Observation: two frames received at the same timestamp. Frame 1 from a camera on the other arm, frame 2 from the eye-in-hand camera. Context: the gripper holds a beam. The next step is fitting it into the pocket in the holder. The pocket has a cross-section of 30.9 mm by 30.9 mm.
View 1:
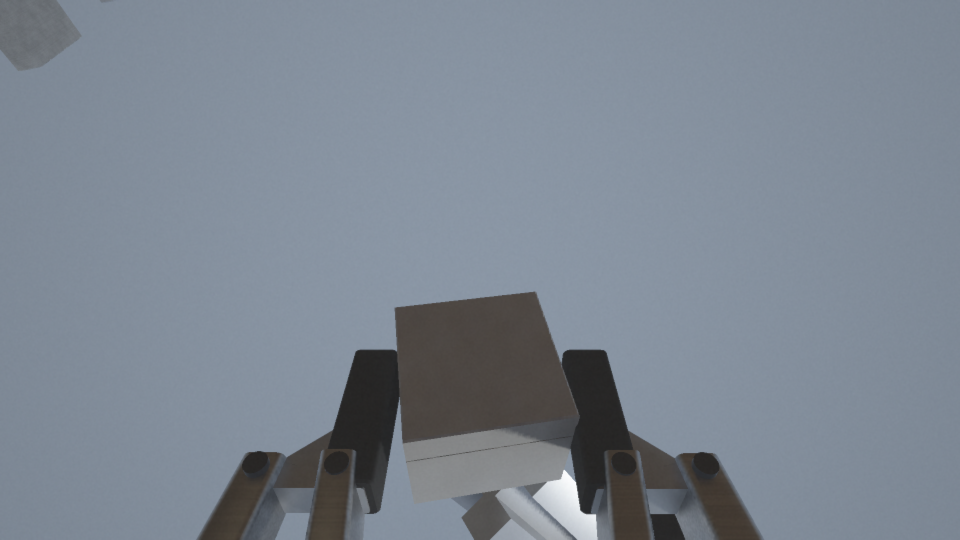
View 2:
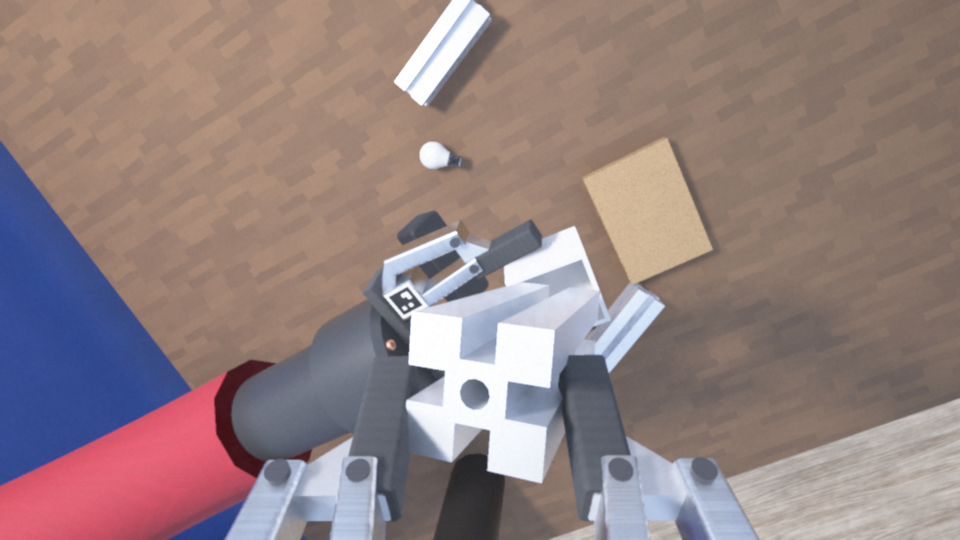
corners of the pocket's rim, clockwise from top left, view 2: [511, 285], [582, 258], [605, 318], [537, 341]
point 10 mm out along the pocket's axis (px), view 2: [561, 314]
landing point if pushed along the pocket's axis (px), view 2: [550, 294]
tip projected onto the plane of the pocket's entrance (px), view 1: [496, 429]
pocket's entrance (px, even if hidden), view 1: [476, 423]
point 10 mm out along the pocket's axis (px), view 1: [476, 442]
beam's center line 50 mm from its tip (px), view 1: [559, 530]
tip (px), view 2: [556, 325]
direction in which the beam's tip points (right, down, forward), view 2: [0.33, -0.04, 0.94]
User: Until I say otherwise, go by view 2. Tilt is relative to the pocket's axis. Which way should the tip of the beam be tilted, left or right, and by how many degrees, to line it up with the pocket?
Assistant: Left, 11 degrees
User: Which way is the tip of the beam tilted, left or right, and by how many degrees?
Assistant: Right, 11 degrees
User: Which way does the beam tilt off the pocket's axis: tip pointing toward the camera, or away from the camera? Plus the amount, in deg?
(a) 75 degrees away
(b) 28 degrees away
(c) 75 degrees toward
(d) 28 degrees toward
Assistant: b
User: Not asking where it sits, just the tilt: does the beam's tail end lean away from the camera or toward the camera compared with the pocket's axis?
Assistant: toward
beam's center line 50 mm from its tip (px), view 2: [524, 352]
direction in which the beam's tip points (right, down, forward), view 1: [-0.48, -0.66, -0.58]
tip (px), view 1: [493, 469]
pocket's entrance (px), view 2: [558, 302]
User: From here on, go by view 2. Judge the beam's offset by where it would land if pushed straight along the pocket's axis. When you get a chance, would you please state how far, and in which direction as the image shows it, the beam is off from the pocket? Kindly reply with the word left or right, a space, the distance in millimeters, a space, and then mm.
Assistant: left 3 mm
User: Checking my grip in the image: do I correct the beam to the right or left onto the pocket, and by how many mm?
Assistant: Right, 3 mm
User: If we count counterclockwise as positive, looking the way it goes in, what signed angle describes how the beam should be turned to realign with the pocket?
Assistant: 24°
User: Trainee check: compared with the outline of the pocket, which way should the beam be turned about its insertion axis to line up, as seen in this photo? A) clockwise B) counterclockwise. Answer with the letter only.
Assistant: B
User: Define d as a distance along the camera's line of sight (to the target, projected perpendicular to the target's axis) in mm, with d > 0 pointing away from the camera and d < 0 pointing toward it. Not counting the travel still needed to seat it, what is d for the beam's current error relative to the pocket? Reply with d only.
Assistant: -4
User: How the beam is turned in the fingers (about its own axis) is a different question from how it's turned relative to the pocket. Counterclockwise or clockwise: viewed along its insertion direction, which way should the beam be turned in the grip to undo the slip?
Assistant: It should be turned counterclockwise in the grip.
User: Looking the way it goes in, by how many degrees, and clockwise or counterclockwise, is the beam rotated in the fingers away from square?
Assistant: It's rotated 5° clockwise away from square.
